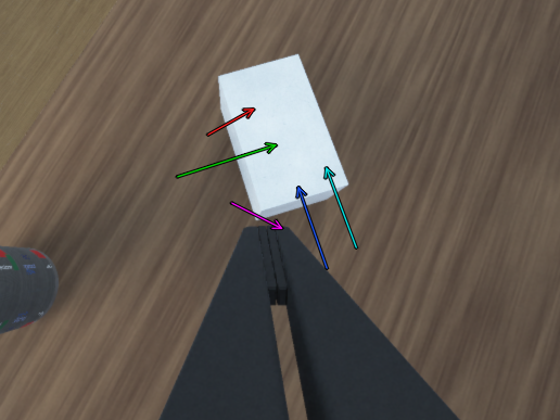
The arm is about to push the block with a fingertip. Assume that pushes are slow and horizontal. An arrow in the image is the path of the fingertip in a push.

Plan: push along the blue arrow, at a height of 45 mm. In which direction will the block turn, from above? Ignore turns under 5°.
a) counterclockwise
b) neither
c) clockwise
b
